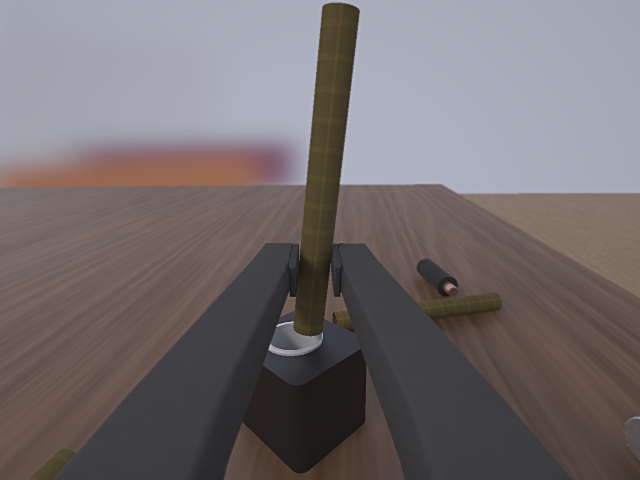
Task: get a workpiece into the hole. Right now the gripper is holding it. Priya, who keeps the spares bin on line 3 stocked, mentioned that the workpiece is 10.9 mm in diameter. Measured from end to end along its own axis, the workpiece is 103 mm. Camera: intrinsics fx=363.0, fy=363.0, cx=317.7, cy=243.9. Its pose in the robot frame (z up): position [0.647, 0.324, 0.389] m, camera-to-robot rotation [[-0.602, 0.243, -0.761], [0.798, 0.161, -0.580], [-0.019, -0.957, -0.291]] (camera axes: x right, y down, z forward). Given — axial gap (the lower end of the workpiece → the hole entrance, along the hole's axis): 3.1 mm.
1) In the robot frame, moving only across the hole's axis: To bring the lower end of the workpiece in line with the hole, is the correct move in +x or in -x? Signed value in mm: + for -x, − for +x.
-3.1
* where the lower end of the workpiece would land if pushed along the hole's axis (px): (308, 335)
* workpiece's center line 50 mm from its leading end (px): (322, 192)
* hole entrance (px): (293, 335)

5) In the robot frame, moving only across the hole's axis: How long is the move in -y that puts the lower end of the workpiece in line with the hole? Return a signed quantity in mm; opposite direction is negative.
+4.6
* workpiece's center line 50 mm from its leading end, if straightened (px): (304, 191)

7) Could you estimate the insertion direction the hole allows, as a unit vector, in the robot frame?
[0.00, 0.00, -1.00]
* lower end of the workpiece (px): (308, 328)

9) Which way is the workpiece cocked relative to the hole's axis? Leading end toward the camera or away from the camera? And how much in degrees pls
0°

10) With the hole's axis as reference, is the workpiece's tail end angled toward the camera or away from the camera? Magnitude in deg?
0°

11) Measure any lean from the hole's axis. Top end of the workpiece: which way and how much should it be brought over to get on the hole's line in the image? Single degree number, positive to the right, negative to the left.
-7°
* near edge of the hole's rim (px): (293, 350)
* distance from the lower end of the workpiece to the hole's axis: 5.6 mm
